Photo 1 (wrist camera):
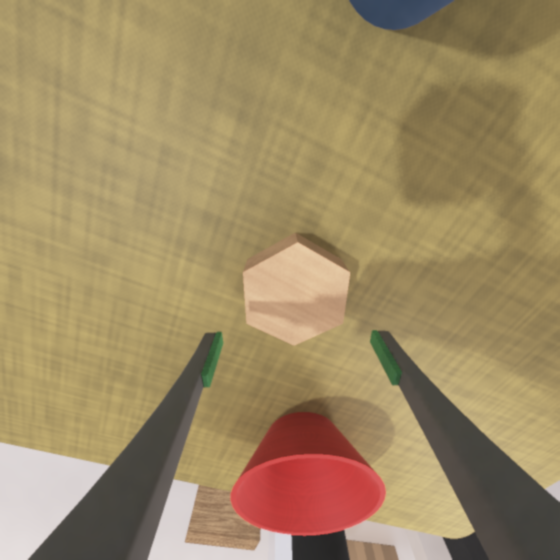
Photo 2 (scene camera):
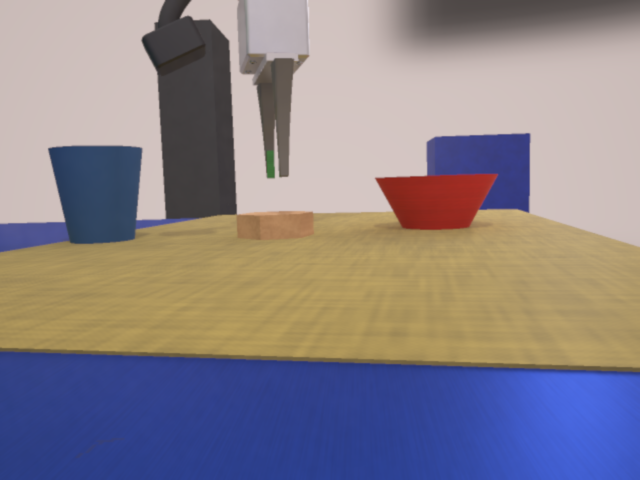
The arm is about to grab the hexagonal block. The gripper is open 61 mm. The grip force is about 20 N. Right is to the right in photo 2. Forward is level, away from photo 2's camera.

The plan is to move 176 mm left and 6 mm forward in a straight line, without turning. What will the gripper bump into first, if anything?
The cup
